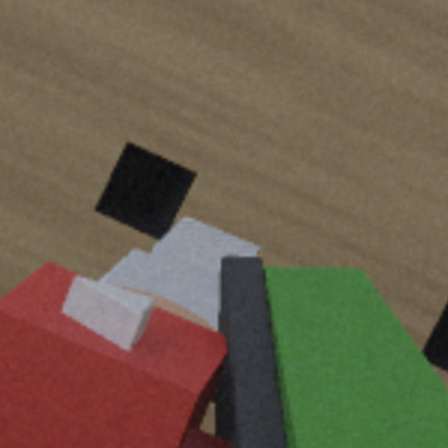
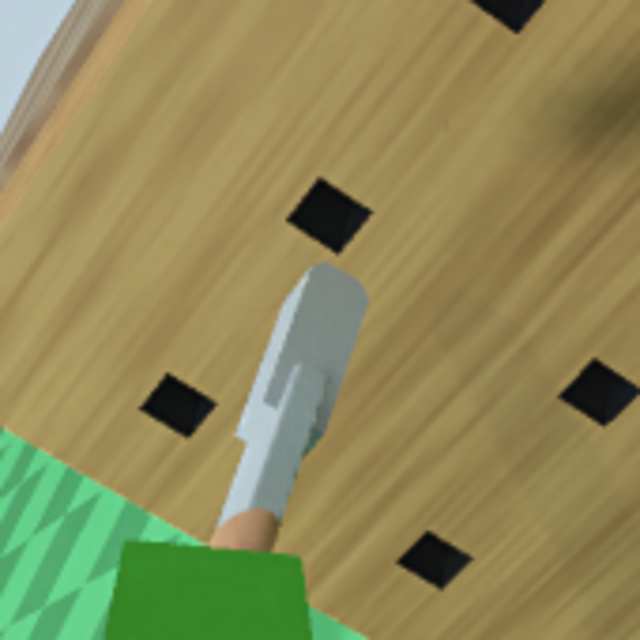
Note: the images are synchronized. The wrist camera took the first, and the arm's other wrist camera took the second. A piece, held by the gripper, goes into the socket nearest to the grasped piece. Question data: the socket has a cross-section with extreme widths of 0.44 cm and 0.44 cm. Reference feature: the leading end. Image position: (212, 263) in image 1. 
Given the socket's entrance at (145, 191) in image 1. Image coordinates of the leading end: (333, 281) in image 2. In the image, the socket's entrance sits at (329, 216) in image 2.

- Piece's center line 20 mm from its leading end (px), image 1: (156, 328)
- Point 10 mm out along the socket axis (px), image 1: (162, 230)
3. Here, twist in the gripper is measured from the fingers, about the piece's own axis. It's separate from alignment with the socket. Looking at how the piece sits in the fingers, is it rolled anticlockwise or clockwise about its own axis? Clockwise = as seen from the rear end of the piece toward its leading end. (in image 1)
Clockwise
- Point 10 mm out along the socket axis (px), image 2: (306, 300)
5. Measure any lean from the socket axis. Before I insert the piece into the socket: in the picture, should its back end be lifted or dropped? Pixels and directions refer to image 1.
Dropped
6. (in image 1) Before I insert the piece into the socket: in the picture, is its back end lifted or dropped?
Lifted
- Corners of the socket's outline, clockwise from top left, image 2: (319, 176), (374, 212), (338, 255), (284, 220)
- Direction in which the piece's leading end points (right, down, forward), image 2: [0.23, -0.82, 0.53]
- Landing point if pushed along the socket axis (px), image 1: (190, 218)
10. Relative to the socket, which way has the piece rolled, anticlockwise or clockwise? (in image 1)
Anticlockwise
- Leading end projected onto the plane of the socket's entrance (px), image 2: (357, 188)
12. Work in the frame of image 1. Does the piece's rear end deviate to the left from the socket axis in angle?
Yes
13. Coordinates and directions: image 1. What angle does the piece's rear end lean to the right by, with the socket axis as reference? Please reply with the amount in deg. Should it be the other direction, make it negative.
-14
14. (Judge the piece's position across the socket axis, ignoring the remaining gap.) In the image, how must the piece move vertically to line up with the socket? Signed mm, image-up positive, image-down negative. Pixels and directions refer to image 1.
+1.6 mm
